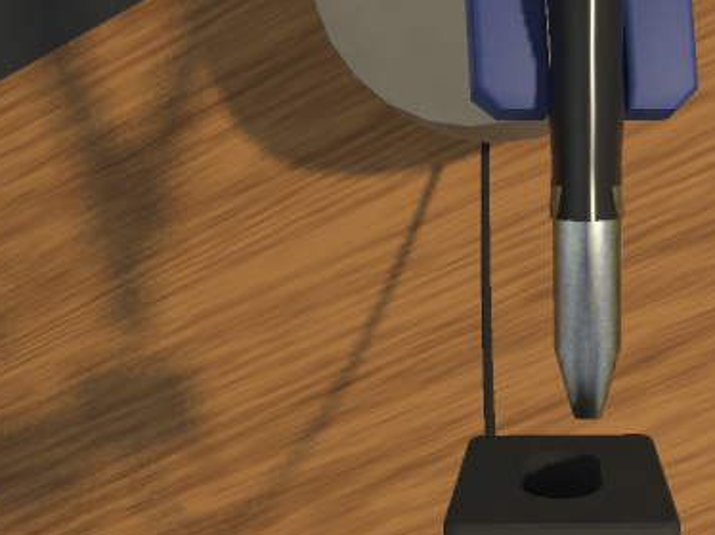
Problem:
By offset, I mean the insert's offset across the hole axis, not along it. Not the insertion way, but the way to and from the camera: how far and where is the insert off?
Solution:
1.1 mm too close to the camera
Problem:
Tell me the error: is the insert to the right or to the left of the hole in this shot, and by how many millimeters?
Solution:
To the right, 2.7 millimeters
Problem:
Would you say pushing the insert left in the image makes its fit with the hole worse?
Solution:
No
